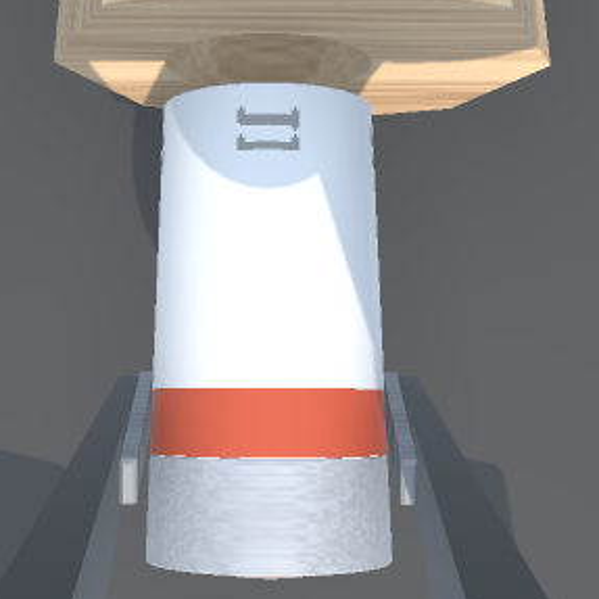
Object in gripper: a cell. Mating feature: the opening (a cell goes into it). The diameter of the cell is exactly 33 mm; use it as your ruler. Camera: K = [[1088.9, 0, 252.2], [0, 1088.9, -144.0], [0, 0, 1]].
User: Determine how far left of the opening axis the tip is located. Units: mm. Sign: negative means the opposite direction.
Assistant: +0.1
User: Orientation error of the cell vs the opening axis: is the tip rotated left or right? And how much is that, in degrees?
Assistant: 0°
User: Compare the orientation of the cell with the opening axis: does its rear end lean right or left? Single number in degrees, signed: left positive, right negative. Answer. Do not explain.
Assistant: 0
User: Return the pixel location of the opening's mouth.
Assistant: [268, 64]
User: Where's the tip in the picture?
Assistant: [267, 108]
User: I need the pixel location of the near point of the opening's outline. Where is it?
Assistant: [268, 33]
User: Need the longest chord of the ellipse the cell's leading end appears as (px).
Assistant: 207 px
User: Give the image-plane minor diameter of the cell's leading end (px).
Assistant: 51 px
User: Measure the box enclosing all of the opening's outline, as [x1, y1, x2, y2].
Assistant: [165, 33, 371, 91]
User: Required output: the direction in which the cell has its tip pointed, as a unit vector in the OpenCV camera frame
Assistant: [0.00, -0.89, 0.45]
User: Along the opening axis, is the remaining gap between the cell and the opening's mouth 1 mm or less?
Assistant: no
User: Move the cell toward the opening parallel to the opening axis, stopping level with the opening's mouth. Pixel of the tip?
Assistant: [267, 64]
